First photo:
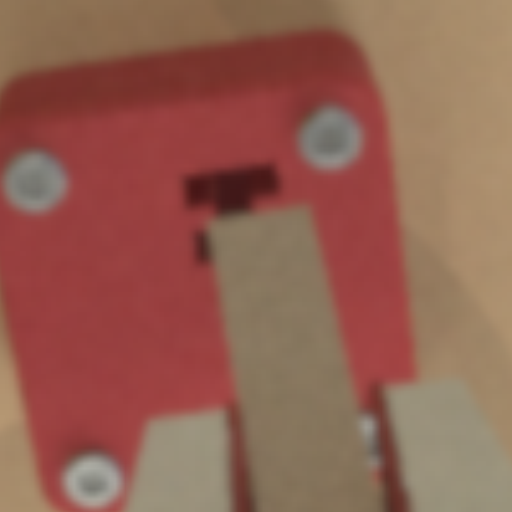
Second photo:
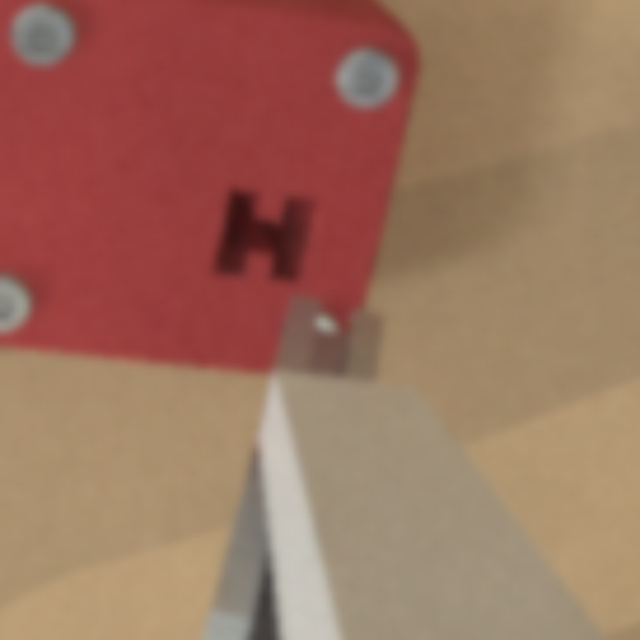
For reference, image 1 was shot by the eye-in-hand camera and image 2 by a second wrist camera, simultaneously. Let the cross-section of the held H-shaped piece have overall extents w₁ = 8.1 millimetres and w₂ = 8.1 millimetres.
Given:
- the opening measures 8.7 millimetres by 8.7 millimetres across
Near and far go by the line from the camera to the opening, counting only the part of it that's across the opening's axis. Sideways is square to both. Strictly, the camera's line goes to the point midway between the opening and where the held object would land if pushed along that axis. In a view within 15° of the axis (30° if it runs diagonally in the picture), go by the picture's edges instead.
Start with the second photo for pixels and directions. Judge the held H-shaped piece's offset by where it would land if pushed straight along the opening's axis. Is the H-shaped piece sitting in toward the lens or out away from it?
out
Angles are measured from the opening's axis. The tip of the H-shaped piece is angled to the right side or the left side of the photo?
It is angled to the right side.
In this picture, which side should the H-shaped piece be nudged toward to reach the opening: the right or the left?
It should be nudged toward the left.
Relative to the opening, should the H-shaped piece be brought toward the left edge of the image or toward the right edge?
It should be brought toward the left edge.
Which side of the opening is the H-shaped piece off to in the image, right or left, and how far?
Right, 1 mm
